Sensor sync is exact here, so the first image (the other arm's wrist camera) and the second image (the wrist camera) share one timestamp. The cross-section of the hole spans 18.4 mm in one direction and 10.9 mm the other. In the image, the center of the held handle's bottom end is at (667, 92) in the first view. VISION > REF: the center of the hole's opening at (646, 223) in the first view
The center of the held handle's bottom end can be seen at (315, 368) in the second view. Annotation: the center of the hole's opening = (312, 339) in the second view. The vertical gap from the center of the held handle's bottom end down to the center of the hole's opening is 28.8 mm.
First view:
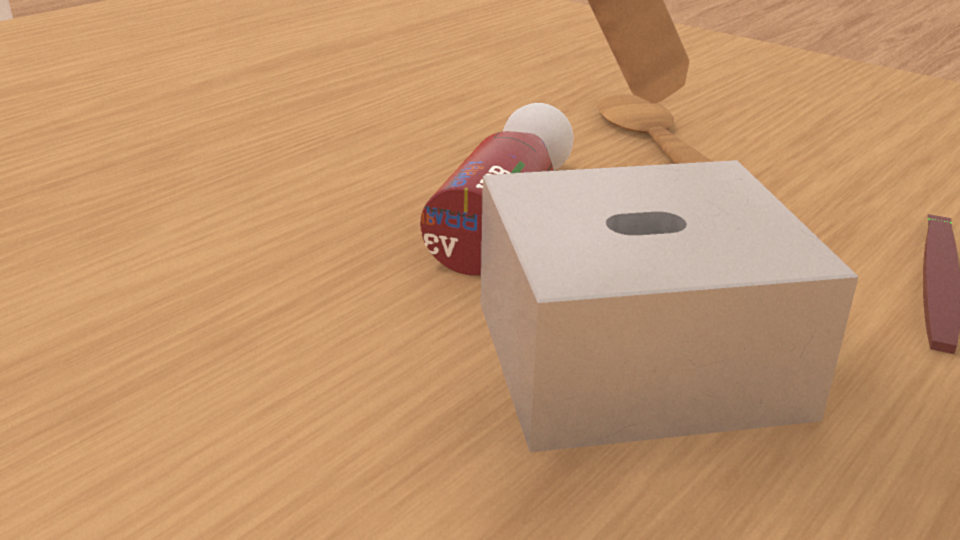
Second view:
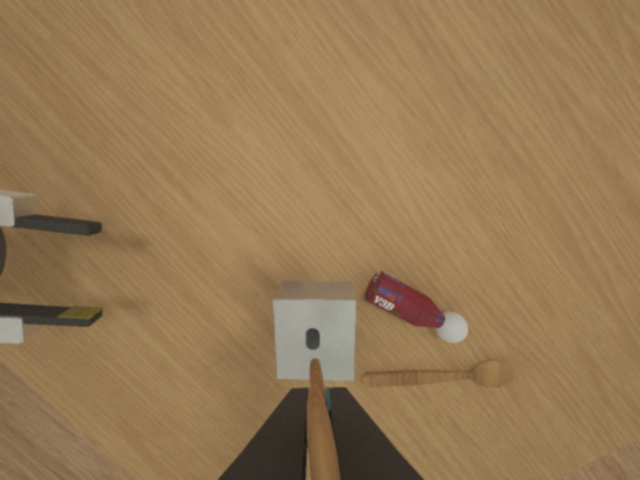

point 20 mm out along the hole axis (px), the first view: (656, 139)
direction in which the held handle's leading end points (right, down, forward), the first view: [0.48, 0.76, 0.45]
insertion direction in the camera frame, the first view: [-0.02, 0.87, 0.50]
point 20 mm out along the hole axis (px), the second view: (310, 355)
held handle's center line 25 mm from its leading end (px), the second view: (316, 376)
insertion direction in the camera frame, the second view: [0.05, -0.22, 0.97]
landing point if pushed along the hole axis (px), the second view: (318, 342)
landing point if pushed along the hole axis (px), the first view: (653, 213)
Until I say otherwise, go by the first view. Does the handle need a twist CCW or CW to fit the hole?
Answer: It needs a 10° twist CW.
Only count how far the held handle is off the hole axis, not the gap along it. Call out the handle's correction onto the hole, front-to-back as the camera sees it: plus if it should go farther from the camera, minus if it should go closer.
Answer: -5.1 mm
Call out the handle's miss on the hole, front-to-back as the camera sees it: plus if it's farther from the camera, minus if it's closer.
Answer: +5.1 mm
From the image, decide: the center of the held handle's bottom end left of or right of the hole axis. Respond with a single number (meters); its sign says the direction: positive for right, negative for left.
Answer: 0.0013
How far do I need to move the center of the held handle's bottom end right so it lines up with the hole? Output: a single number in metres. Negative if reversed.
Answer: -0.0013
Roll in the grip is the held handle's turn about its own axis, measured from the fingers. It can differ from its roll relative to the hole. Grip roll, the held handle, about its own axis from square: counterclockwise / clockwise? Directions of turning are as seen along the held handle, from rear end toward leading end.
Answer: counterclockwise
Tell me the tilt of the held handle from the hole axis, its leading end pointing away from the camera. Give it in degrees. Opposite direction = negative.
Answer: 7
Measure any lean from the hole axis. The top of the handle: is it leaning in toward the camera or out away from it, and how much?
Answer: In toward the camera, 7 degrees
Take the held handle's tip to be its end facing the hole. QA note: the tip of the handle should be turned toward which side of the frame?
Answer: Left
